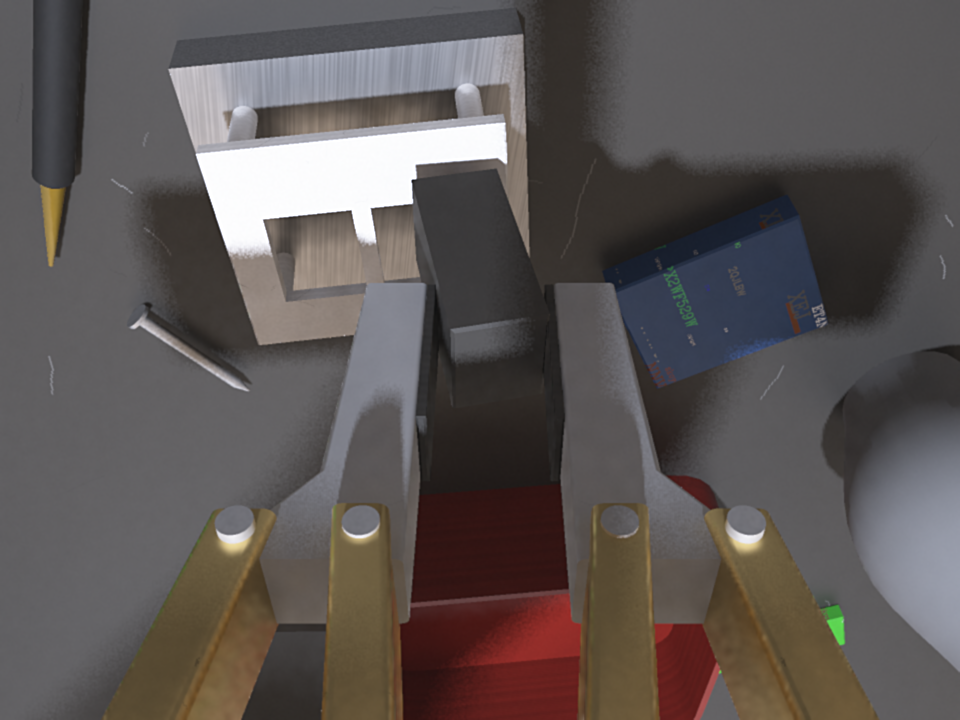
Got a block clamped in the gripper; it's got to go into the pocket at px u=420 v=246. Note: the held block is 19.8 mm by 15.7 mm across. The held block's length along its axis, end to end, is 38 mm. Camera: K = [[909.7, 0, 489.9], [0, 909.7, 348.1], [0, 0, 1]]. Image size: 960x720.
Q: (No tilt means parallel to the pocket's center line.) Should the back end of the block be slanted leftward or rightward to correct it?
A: It should be slanted leftward.
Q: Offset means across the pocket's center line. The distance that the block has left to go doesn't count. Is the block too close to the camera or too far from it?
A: Too close
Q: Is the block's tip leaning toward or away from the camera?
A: It's leaning toward the camera.
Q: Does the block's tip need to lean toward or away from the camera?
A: It needs to lean away from the camera.
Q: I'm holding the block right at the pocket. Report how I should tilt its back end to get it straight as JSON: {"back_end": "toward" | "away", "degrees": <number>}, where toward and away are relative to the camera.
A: {"back_end": "toward", "degrees": 5}
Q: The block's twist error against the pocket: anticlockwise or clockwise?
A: The twist error is clockwise.
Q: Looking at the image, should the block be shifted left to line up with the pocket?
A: Yes
